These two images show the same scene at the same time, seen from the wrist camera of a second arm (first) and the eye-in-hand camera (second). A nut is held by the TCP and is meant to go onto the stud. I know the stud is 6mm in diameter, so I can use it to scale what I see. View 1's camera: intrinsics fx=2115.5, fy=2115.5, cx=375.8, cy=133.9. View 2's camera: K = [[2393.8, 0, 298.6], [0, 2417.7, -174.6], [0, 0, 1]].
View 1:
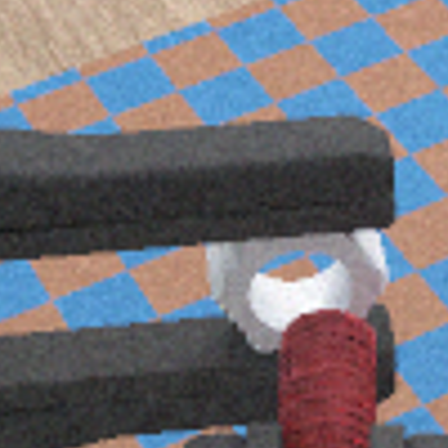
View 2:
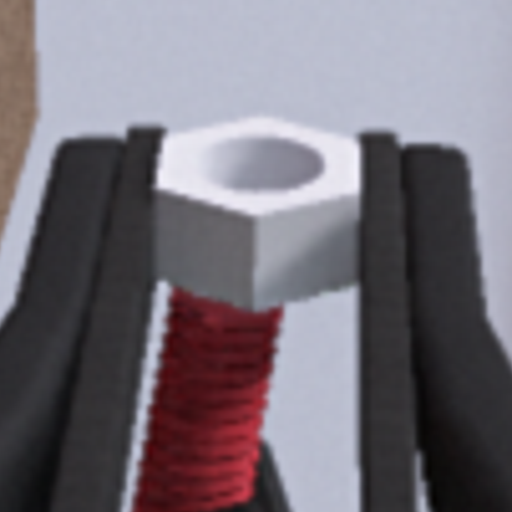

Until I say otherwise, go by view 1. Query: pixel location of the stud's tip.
(328, 338)

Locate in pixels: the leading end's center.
(301, 292)

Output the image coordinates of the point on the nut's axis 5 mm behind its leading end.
(293, 243)

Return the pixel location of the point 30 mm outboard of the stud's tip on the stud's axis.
(335, 16)

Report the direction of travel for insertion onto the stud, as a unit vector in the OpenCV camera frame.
[0.00, 0.70, -0.72]

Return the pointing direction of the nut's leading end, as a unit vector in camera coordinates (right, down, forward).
[0.13, 0.57, -0.81]

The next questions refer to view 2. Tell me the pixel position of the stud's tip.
(227, 297)

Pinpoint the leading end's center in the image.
(258, 260)

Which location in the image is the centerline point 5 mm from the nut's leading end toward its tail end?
(259, 165)

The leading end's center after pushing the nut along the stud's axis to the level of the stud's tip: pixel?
(248, 314)

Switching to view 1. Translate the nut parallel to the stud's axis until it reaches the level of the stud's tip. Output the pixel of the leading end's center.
(299, 326)

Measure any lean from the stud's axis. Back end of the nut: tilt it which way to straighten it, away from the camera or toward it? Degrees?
Toward the camera, 10°

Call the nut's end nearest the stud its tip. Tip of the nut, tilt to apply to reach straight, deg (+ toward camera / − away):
-10°

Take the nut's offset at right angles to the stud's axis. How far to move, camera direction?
1.0 mm away from the camera.

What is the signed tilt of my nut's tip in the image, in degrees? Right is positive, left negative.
7°

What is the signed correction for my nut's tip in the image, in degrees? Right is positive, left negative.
-7°

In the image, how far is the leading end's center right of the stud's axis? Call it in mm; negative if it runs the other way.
-1.8
